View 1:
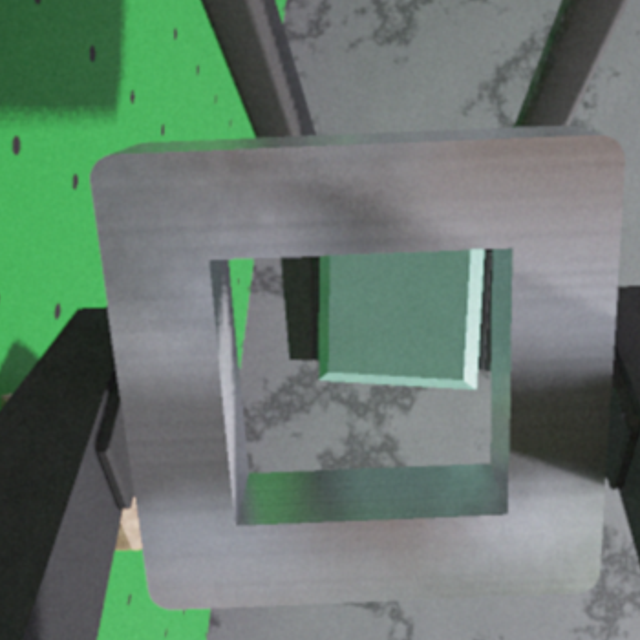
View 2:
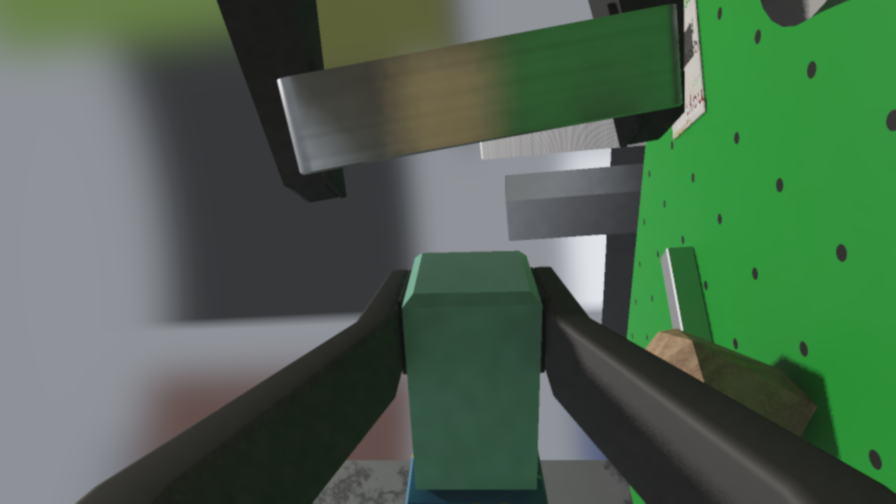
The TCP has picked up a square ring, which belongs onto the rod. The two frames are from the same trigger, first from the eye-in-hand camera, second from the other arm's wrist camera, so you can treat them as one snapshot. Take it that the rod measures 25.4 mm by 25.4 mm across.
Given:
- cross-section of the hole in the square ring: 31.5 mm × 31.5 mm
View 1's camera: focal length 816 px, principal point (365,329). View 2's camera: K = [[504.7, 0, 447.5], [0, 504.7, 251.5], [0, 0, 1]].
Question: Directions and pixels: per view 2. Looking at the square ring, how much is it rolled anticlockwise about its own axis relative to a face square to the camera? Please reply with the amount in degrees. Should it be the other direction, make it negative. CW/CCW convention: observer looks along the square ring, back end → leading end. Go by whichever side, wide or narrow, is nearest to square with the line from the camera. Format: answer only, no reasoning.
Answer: 4

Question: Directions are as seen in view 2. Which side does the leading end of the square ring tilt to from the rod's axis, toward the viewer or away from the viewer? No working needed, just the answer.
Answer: Toward

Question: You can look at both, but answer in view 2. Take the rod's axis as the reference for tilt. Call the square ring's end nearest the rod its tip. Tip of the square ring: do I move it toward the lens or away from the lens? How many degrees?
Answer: Away from the lens, 5°

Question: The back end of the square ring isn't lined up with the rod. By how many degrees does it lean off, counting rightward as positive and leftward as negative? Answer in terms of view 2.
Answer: -8°

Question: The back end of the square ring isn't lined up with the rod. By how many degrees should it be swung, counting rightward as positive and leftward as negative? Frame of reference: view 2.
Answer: +8°

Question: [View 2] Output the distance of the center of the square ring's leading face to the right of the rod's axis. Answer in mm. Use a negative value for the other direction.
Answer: 1.7

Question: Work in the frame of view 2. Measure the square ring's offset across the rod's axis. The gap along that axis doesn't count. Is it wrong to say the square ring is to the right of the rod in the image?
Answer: No

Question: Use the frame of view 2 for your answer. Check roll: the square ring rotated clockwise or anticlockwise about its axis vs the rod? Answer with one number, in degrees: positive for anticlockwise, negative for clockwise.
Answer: 3

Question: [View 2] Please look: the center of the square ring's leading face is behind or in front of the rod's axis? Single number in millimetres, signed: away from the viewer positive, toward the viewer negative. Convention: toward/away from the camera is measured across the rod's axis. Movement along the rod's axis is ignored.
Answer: 0.5

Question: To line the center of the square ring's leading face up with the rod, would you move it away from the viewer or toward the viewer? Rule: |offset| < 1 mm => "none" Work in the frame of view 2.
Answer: none

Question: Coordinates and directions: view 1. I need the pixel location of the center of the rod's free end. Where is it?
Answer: (397,309)

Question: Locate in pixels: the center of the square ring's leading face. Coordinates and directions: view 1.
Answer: (365,354)

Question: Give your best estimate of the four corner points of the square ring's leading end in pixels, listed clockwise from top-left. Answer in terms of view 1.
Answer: (120,142), (591,124), (571,533), (173,550)

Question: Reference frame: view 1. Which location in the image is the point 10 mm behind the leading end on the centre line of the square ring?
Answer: (366,385)

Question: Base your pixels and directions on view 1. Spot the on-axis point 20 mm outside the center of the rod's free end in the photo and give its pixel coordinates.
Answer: (384,339)

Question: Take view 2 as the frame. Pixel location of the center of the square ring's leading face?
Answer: (477,135)

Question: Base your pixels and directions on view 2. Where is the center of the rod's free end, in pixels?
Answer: (470,270)

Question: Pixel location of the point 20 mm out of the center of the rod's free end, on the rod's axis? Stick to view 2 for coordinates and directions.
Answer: (468,172)

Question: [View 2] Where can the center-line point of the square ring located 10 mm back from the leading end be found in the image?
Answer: (468,80)

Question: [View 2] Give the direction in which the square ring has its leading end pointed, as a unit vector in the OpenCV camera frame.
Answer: [0.18, 0.95, 0.25]

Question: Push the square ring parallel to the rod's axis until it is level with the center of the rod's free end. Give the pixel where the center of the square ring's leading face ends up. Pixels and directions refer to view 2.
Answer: (479,269)

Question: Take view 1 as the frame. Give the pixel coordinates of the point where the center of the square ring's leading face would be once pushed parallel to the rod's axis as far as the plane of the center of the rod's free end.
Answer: (386,312)

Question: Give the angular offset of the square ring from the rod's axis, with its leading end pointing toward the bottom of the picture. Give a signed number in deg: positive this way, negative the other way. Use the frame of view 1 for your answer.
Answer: -6

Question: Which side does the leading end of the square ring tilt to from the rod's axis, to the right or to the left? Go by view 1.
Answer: Left

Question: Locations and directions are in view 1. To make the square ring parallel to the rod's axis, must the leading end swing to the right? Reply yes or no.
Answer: Yes

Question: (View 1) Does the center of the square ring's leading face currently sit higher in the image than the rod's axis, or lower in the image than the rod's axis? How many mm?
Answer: Lower, 0.4 mm

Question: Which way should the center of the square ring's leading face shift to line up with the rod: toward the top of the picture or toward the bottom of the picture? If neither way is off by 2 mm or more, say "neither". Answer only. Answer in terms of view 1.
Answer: neither
